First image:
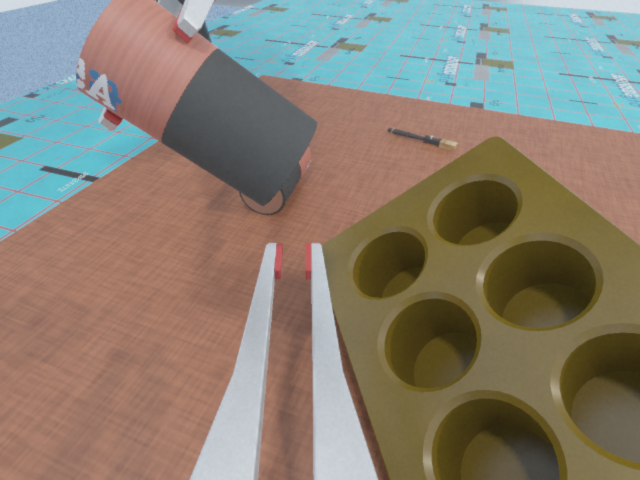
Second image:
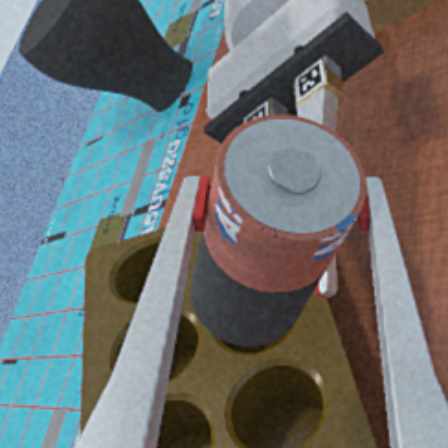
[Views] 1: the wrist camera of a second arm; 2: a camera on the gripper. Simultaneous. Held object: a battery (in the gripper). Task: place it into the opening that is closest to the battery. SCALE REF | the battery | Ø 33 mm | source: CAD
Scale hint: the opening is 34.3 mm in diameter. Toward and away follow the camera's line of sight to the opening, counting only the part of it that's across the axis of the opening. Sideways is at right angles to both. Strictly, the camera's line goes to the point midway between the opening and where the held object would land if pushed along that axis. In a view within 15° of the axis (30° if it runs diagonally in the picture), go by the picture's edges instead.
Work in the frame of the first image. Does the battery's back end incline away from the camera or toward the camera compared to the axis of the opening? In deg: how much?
away, 20 deg
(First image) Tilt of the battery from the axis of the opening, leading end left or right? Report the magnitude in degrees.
right, 17 deg
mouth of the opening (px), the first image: (385, 260)
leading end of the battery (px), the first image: (289, 164)
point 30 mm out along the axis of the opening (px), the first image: (353, 219)
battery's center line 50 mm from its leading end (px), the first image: (147, 67)
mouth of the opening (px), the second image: (275, 405)
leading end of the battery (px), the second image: (248, 291)
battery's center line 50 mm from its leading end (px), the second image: (283, 200)
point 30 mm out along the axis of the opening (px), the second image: (257, 363)
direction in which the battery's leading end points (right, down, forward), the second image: [-0.26, 0.56, 0.78]
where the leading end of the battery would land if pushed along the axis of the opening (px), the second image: (290, 398)
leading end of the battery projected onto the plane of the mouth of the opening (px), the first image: (374, 268)
